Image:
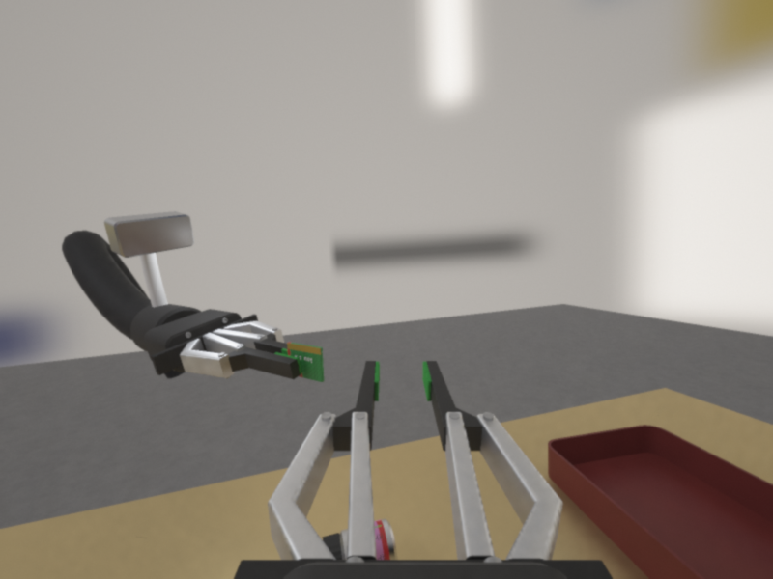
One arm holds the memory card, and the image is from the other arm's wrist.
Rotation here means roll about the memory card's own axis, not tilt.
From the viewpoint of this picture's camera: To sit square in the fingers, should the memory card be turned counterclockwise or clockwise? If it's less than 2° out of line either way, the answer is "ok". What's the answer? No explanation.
Counterclockwise

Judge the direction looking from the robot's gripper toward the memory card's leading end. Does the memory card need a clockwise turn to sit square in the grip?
Yes

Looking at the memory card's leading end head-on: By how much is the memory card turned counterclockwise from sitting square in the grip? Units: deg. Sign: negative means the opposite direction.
-11
